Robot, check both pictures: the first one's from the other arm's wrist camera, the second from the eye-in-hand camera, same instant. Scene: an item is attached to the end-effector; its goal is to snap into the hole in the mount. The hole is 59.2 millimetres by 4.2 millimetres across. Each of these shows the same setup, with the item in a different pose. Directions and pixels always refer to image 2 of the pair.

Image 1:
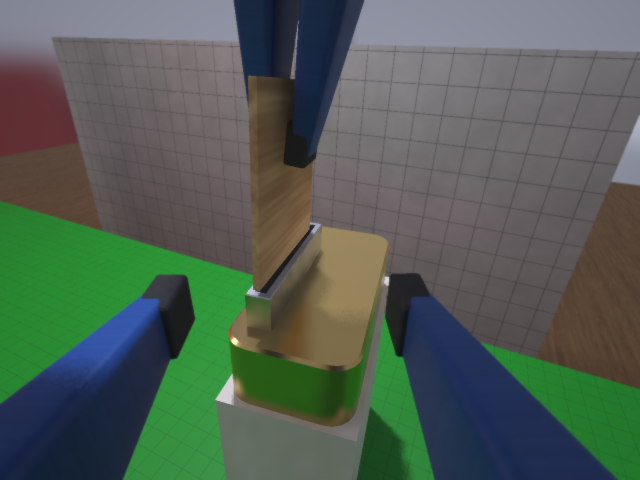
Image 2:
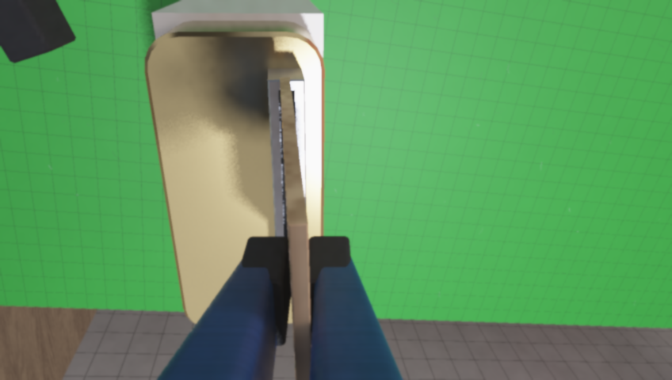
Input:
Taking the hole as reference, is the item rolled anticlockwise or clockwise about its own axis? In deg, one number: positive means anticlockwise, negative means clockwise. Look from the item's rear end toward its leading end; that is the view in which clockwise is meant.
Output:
1
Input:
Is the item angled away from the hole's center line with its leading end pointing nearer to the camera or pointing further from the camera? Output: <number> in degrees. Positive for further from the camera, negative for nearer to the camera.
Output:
-3
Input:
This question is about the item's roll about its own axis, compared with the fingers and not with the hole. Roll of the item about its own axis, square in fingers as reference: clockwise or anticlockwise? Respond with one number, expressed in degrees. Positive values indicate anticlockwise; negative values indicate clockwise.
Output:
0
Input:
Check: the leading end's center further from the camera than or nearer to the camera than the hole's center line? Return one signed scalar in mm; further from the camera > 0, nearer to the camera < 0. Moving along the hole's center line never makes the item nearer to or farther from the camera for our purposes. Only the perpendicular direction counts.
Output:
-4.9
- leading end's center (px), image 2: (289, 182)
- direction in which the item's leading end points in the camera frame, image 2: [-0.12, -0.49, 0.86]

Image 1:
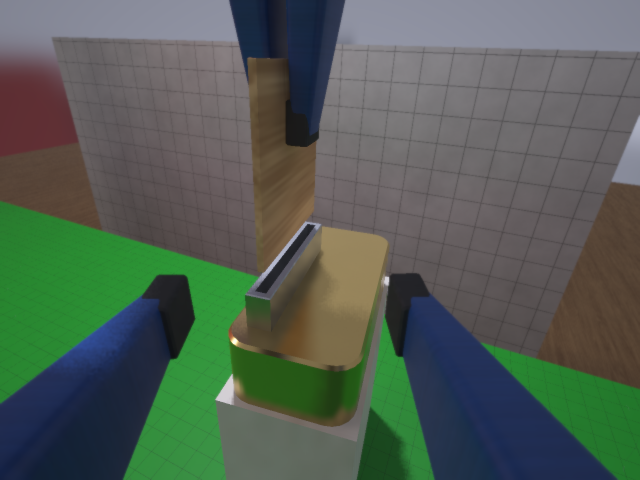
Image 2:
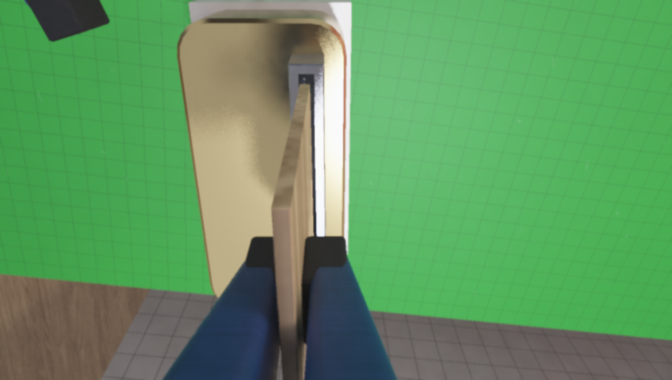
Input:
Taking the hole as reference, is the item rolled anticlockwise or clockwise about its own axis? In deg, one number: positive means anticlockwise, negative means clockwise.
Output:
0
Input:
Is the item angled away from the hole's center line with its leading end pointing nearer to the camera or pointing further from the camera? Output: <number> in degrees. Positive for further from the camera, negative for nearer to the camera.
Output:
0
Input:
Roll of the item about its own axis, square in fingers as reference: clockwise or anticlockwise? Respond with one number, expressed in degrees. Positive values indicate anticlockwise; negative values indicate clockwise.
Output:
0
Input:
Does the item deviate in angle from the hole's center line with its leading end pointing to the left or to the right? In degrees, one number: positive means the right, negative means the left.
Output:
0
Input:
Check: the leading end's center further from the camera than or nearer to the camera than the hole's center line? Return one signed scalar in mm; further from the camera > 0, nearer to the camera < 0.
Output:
0.0
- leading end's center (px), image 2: (307, 189)
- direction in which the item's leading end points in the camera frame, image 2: [-0.01, -0.44, 0.90]

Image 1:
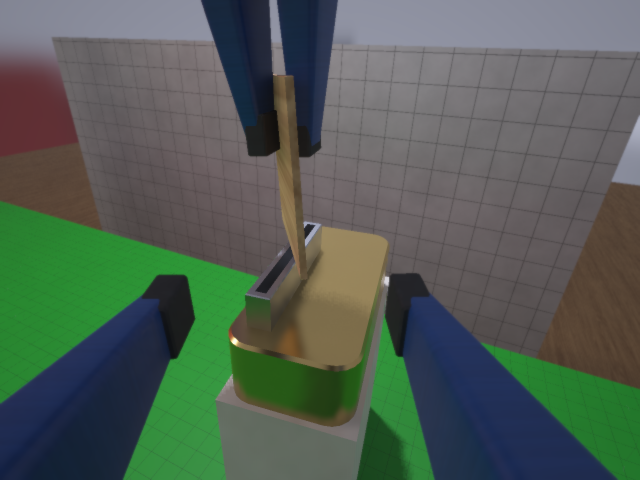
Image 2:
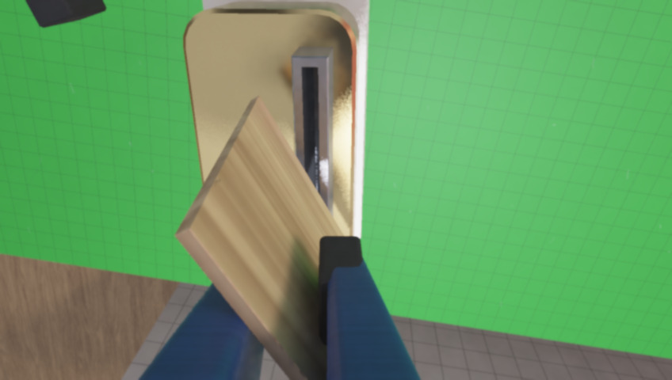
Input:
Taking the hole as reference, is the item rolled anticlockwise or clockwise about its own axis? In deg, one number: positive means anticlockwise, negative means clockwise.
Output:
28
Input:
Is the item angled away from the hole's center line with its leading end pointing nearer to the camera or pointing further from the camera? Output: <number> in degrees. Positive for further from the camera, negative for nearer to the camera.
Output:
1
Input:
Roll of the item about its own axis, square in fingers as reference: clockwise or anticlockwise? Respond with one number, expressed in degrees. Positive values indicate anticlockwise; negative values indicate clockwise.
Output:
28
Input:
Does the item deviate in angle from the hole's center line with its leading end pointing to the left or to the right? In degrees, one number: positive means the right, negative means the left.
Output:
-5
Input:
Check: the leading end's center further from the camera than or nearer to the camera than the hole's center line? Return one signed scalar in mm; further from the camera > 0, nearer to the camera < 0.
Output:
2.7
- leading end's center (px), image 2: (311, 189)
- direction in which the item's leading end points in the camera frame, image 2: [-0.01, -0.44, 0.90]

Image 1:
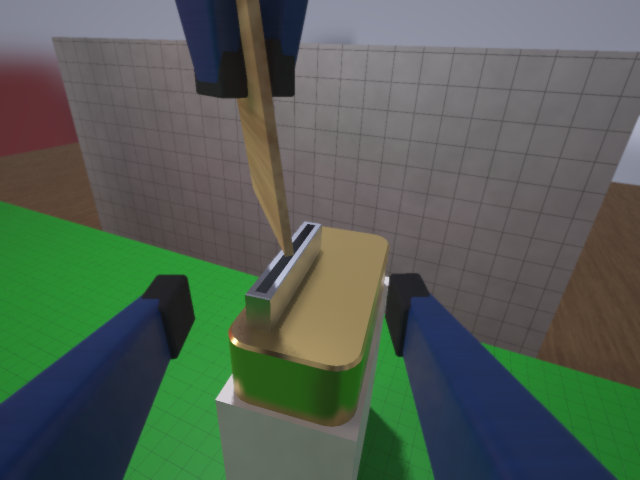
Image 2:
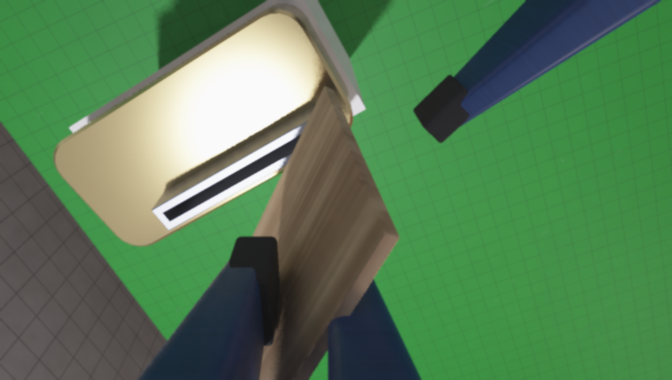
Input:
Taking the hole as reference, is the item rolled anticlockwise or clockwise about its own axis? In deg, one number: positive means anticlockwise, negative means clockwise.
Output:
34
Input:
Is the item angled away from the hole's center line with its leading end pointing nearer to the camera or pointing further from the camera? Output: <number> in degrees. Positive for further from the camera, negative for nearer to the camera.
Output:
-1
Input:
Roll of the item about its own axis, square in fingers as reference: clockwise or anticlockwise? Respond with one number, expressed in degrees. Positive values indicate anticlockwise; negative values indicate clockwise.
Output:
-26
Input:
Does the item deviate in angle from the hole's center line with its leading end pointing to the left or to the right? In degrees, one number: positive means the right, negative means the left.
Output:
-7
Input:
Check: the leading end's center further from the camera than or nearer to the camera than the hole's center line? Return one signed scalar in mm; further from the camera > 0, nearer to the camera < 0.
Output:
-13.3
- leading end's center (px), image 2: (282, 182)
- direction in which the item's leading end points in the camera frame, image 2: [-0.14, -0.48, 0.86]

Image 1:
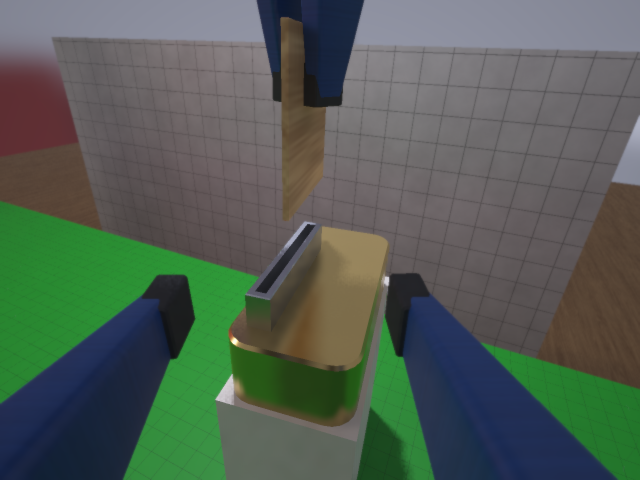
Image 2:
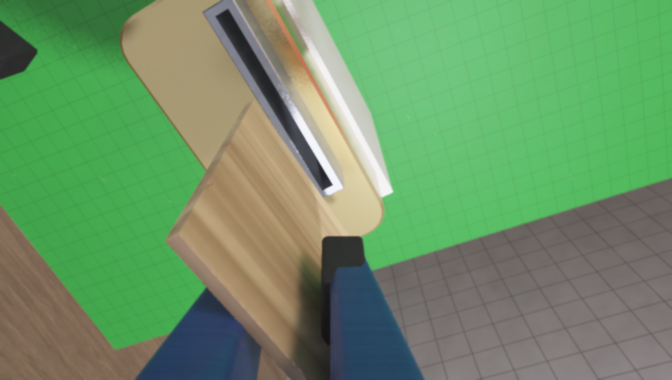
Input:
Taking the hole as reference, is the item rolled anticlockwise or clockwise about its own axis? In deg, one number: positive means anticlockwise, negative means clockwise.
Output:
3
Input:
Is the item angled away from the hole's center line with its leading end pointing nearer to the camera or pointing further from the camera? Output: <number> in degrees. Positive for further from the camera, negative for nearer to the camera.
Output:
0
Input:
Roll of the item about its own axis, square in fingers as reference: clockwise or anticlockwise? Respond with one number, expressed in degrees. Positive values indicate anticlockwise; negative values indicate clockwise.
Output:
31
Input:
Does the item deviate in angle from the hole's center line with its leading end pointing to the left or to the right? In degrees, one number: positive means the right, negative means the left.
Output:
0
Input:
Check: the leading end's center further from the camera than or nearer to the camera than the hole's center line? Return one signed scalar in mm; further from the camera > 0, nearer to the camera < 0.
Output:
15.3
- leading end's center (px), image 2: (311, 189)
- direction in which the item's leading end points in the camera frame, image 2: [-0.01, -0.44, 0.90]

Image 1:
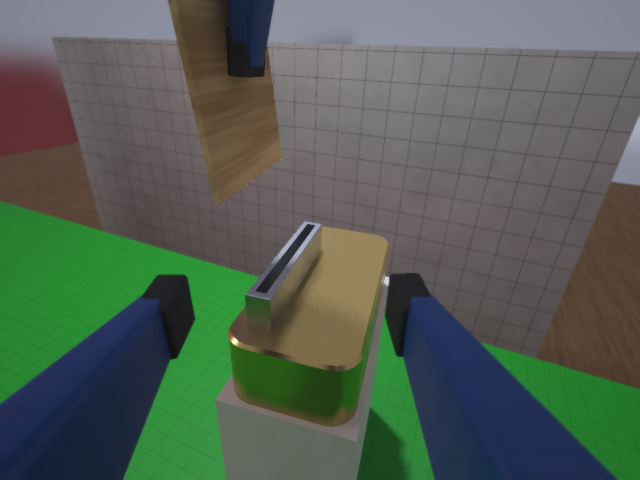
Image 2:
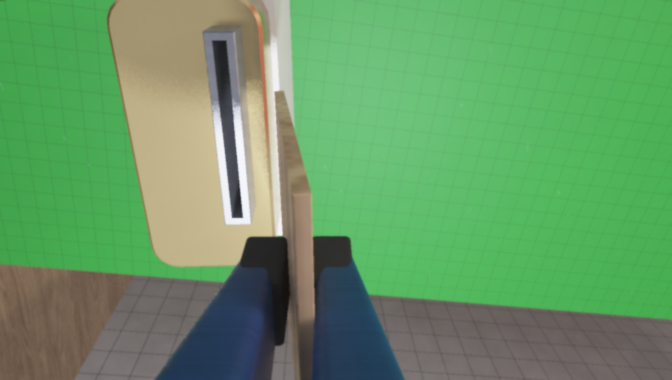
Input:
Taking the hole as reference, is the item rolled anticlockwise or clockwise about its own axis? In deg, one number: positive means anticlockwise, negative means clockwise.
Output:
0
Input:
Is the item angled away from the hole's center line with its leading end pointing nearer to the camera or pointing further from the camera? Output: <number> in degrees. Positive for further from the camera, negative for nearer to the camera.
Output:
4
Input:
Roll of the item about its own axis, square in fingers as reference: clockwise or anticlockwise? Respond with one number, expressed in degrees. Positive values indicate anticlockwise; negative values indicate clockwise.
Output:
0
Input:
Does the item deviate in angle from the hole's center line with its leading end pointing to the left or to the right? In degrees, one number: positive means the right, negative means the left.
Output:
-5
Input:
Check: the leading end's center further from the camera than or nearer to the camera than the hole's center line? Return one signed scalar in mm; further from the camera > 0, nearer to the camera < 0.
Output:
0.9
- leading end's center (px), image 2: (284, 195)
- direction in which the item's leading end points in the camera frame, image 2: [-0.16, -0.39, 0.91]
